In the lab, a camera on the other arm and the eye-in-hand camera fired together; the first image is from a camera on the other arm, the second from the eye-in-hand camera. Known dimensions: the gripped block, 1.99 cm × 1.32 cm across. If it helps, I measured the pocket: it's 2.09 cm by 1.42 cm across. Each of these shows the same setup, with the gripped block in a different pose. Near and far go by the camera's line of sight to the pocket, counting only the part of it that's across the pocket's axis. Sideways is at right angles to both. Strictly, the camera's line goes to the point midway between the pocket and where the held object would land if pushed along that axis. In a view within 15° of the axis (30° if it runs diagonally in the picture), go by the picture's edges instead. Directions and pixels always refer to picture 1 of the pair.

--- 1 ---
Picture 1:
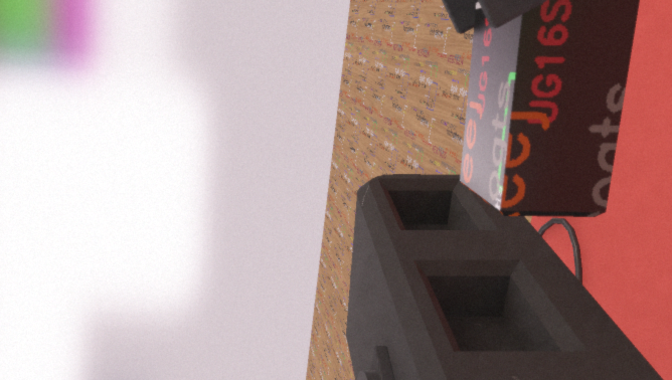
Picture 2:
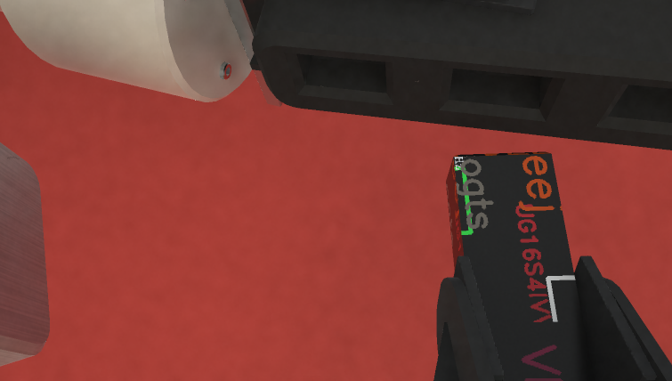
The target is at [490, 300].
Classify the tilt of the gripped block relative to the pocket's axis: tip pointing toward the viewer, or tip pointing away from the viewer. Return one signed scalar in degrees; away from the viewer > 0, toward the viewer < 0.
-11

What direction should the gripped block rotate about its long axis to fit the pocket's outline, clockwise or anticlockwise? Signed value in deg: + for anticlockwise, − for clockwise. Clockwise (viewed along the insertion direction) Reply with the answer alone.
3

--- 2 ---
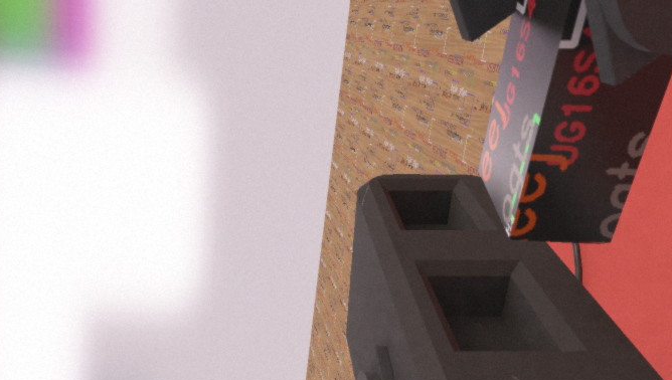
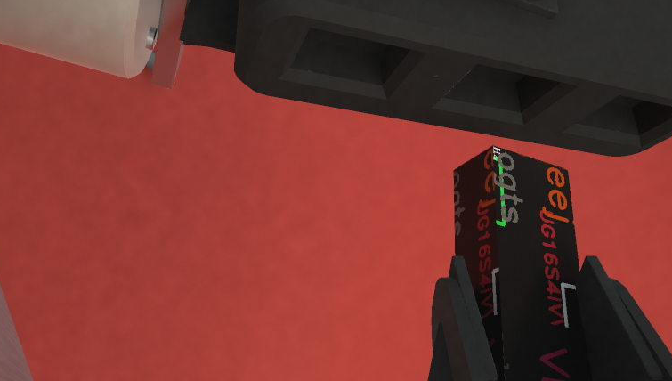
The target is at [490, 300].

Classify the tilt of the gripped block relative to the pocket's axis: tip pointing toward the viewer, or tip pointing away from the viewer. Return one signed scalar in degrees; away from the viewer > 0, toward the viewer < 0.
5

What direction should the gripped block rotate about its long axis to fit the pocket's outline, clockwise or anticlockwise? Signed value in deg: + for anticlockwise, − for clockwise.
5

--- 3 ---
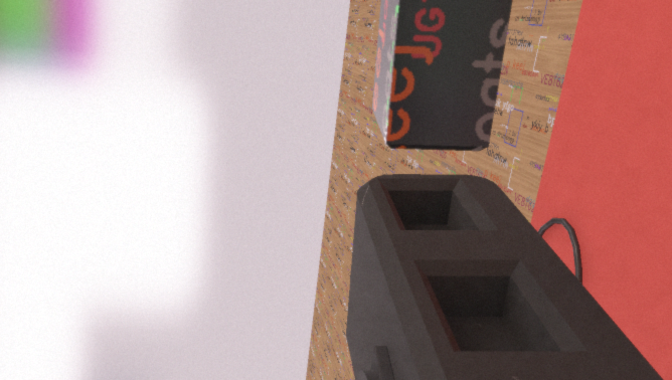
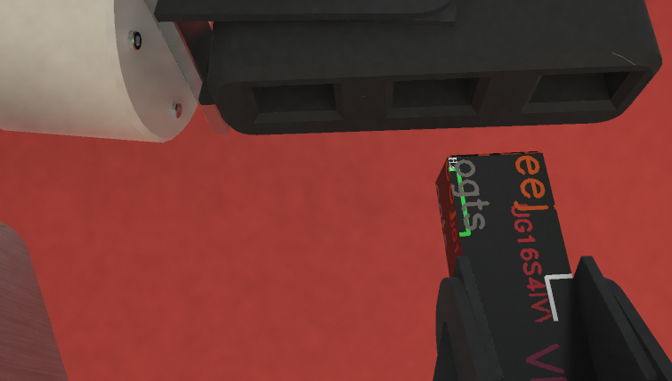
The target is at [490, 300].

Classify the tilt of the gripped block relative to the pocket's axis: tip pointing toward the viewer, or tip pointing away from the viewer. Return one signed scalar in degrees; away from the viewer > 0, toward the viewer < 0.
-3

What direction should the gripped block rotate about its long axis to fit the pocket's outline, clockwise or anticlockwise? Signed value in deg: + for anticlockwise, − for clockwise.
4

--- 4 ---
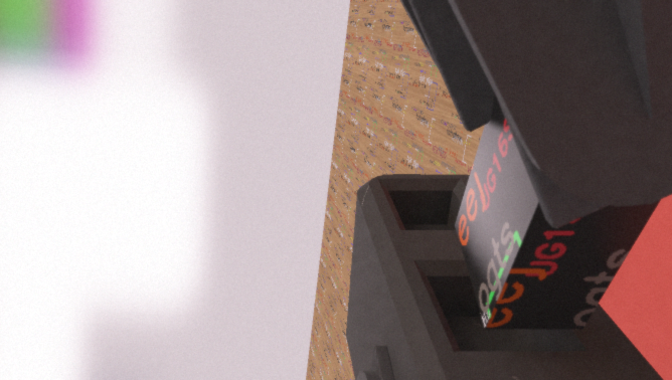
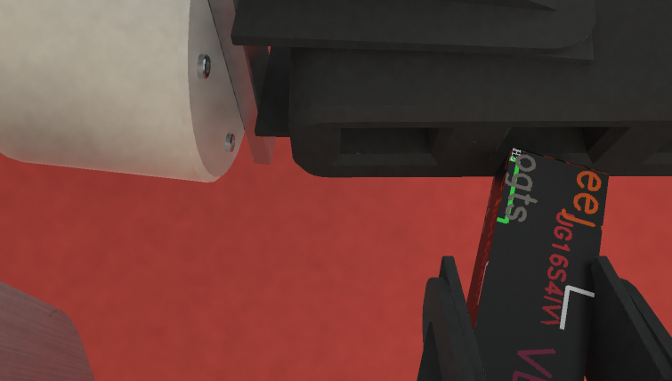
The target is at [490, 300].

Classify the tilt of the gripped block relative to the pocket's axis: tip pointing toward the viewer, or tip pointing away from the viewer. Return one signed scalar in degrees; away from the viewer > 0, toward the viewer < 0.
17

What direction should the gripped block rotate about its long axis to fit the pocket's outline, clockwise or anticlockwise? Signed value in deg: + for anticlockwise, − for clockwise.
1

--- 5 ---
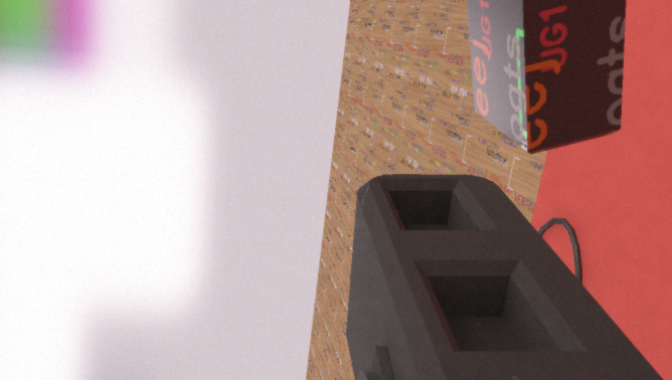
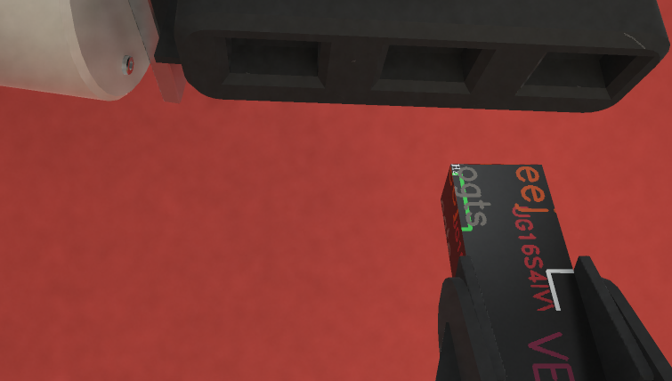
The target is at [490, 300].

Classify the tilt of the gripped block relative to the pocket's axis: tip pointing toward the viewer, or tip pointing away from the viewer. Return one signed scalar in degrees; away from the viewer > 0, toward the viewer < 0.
7

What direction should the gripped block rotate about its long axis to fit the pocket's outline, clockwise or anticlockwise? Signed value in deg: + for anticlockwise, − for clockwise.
-4
